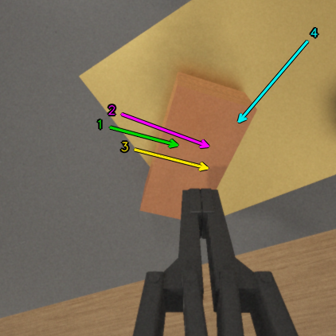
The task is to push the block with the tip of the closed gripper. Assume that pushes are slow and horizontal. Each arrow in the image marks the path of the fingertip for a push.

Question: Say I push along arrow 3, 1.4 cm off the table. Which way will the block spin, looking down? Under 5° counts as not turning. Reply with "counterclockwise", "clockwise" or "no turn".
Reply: counterclockwise
